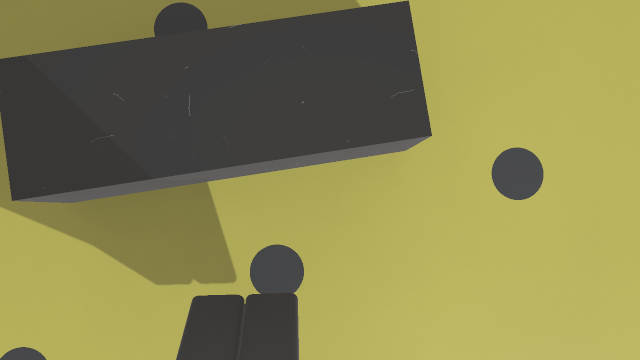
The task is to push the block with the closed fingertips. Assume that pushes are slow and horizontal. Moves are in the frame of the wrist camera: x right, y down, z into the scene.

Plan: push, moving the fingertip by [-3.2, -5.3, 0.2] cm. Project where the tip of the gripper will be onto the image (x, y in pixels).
[78, 58]

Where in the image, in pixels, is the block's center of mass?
[224, 110]

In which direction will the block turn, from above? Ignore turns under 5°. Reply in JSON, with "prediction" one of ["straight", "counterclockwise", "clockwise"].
{"prediction": "clockwise"}
